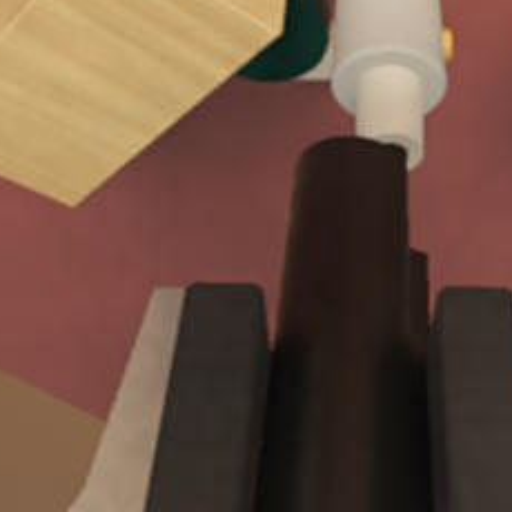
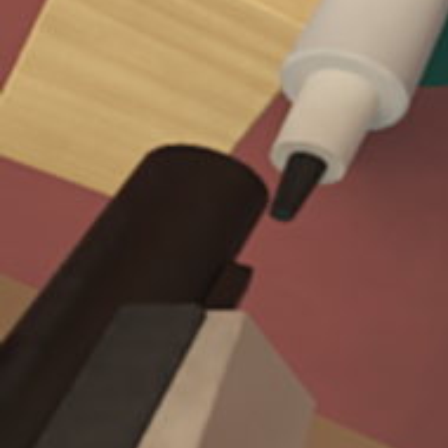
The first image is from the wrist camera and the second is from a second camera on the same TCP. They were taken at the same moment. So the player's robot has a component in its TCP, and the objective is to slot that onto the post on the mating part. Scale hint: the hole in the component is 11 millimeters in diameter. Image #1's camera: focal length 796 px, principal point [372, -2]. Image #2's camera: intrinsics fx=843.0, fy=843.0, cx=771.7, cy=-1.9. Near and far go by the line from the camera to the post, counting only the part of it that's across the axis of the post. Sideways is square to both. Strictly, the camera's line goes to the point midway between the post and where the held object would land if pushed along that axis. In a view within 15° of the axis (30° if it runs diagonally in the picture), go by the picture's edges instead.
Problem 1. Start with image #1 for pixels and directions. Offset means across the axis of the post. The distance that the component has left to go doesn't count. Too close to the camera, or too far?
Too close.
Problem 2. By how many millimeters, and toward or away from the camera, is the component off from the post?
8 mm toward the camera.
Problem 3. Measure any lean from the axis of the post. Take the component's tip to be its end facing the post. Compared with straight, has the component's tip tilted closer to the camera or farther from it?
Farther from the camera.
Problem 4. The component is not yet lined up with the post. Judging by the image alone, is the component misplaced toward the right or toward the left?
Toward the left
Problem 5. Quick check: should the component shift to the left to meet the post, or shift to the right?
It should shift to the right.
